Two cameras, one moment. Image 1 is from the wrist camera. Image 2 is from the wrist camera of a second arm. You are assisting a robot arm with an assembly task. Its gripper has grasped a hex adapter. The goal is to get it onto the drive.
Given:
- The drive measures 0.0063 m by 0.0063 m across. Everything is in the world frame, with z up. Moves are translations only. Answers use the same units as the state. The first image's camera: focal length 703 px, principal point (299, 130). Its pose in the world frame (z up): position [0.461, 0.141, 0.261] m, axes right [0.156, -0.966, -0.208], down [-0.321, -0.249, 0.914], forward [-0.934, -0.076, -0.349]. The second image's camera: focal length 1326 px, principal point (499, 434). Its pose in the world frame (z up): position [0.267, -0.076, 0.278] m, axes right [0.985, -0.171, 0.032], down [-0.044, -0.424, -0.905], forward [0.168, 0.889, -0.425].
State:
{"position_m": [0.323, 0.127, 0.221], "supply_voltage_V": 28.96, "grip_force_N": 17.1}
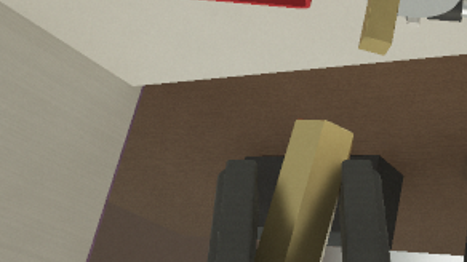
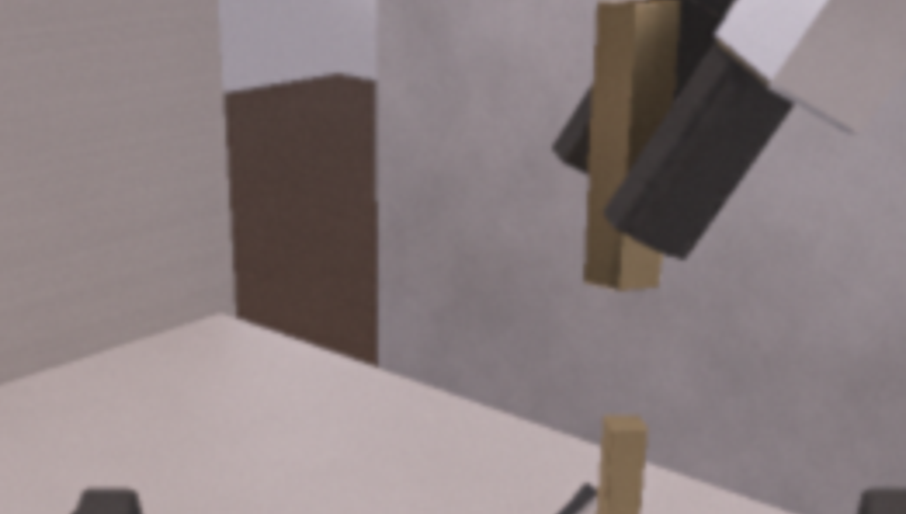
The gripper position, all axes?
[0.323, 0.127, 0.221]
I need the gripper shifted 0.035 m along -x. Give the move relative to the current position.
[-0.035, 0.000, 0.000]
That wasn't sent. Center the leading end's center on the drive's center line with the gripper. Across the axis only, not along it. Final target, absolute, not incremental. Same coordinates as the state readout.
[0.323, 0.120, 0.221]
